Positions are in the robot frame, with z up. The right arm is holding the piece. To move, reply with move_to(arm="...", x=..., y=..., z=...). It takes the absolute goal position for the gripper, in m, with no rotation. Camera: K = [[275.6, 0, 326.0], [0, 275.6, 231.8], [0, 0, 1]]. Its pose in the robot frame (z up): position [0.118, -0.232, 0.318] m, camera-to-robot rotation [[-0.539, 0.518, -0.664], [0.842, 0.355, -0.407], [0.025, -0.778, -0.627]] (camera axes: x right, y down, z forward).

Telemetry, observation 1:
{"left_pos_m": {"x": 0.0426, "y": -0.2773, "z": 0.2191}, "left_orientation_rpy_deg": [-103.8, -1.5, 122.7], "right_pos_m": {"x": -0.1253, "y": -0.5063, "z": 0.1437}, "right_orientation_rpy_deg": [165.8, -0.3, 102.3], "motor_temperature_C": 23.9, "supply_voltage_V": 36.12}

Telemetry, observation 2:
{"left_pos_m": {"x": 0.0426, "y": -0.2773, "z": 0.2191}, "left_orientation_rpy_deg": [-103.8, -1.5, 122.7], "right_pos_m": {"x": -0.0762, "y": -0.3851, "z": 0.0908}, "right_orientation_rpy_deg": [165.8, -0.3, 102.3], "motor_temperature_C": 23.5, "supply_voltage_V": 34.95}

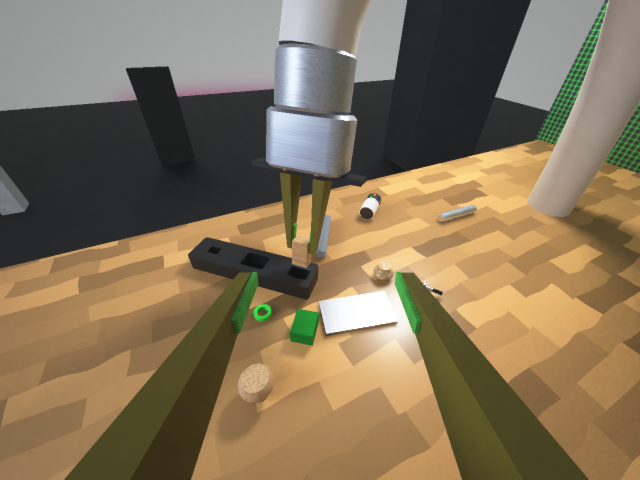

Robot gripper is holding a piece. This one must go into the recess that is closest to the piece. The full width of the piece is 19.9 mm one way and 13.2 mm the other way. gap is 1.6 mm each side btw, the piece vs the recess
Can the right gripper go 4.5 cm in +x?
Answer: move_to(arm="right", x=-0.0312, y=-0.3851, z=0.0908)

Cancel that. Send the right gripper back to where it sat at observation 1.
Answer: move_to(arm="right", x=-0.1253, y=-0.5063, z=0.1437)
